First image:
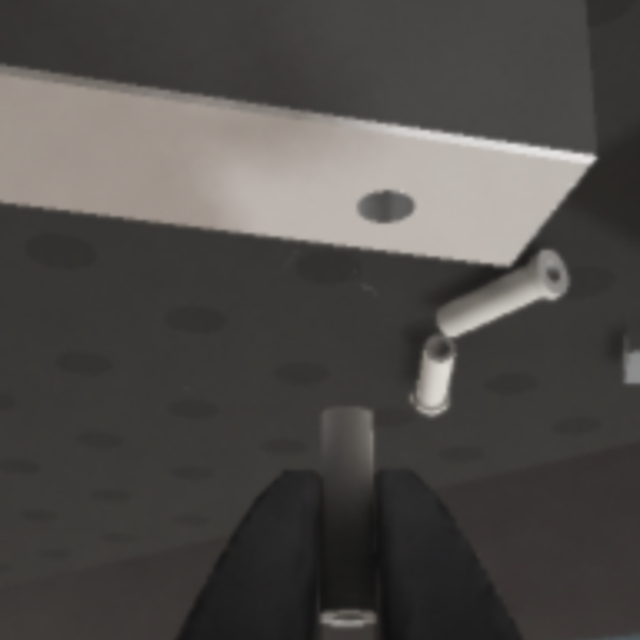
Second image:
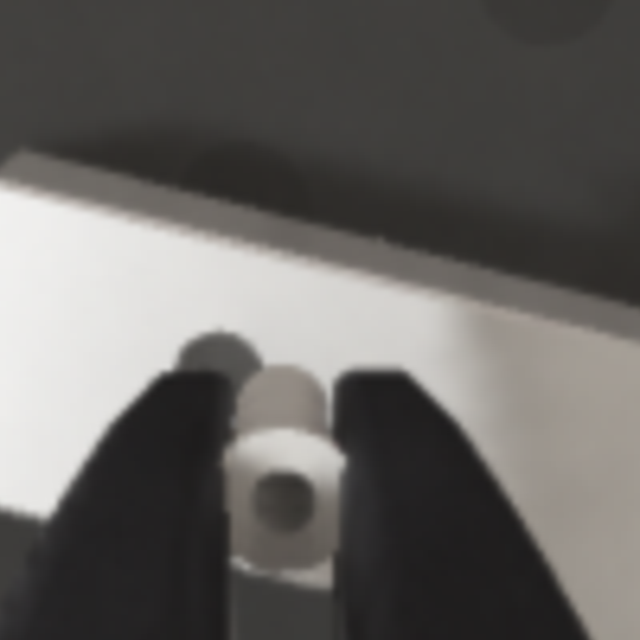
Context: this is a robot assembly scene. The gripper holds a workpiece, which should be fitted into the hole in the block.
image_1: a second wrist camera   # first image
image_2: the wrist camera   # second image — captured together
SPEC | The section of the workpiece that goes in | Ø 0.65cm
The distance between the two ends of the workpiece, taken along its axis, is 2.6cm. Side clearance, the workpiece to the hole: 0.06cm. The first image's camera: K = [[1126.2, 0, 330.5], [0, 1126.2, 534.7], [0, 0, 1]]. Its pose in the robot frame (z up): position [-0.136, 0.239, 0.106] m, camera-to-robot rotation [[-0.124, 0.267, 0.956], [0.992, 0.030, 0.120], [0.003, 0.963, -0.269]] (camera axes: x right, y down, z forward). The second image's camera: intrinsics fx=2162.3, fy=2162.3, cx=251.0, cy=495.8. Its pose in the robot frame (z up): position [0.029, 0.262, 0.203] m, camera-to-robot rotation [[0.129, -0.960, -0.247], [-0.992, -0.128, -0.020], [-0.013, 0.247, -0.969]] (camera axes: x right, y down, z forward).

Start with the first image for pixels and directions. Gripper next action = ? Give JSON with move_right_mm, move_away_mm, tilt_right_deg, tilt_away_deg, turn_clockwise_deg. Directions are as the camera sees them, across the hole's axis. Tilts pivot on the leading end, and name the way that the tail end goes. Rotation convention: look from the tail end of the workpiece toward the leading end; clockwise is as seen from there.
{"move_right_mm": 5.4, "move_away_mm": -3.1, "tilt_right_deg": 0, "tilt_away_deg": 0, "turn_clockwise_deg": 0}
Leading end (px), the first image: [346, 415]
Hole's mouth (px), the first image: [385, 207]
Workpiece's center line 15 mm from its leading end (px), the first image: [347, 528]
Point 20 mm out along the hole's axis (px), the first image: [388, 346]
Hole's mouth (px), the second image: [218, 376]
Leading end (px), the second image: [283, 409]
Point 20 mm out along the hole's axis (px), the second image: [211, 428]
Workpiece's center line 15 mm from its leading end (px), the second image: [283, 458]
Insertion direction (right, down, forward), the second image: [0.01, -0.25, 0.97]
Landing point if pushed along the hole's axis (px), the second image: [282, 339]
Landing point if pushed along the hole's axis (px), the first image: [345, 220]
